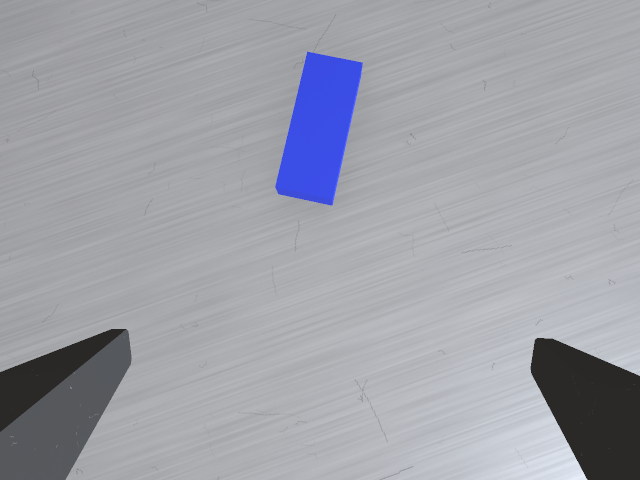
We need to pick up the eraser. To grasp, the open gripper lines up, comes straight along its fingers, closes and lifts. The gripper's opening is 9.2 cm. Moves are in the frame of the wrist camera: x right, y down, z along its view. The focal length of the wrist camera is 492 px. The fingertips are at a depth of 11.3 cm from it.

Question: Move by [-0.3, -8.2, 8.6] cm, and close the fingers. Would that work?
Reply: Yes
